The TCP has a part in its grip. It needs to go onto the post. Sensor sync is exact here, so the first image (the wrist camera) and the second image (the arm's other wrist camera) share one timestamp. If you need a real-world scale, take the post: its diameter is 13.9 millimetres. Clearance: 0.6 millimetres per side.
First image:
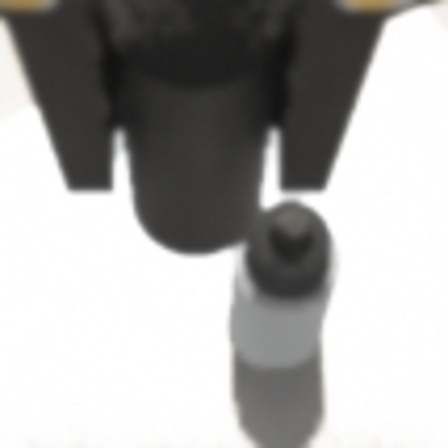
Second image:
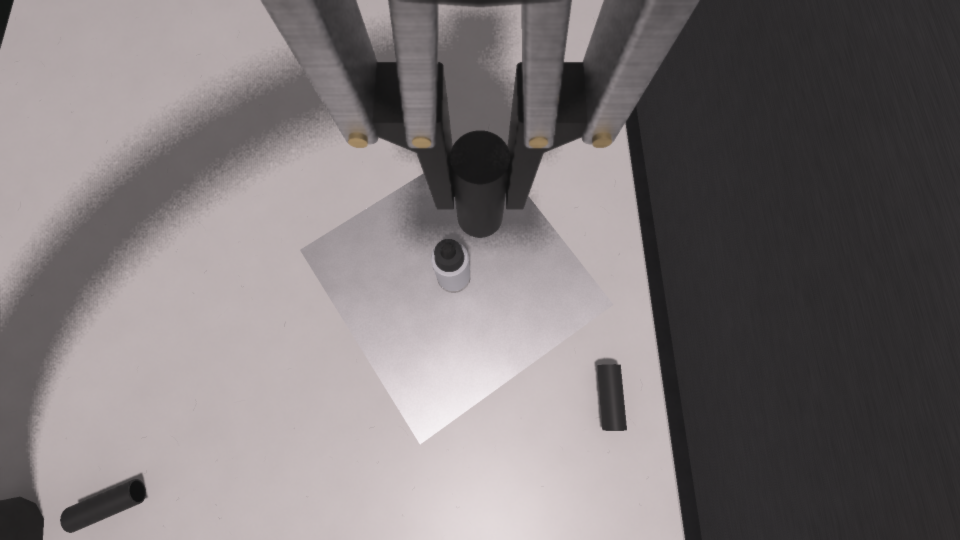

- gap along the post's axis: 22.7 mm
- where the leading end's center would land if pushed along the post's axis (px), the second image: [480, 236]
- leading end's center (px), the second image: [480, 216]
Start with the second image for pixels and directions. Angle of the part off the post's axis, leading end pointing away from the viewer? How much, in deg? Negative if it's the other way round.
0
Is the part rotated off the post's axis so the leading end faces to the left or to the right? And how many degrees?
0°
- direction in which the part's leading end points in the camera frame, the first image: [0.00, 0.27, 0.96]
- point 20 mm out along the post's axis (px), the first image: [304, 165]
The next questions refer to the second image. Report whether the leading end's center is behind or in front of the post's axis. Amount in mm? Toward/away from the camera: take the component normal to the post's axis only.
3.7 mm behind
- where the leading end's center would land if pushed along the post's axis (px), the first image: [195, 258]
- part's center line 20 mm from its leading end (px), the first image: [196, 128]
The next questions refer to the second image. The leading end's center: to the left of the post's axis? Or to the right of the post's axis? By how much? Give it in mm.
14.9 mm right
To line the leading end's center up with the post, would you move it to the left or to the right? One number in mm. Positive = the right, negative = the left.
-14.9
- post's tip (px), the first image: [294, 222]
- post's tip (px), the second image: [447, 248]
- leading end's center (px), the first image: [196, 196]
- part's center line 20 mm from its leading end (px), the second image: [480, 195]
